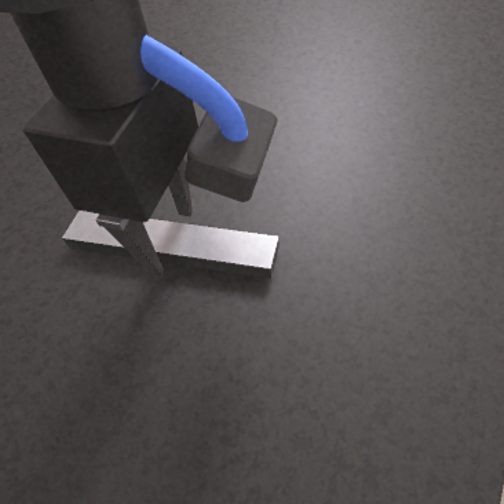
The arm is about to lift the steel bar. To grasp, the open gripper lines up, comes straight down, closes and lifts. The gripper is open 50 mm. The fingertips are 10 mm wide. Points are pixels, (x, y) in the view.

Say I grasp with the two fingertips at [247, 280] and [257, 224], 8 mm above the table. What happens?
It swings in the fingers, since they grip too far from its center of mass.
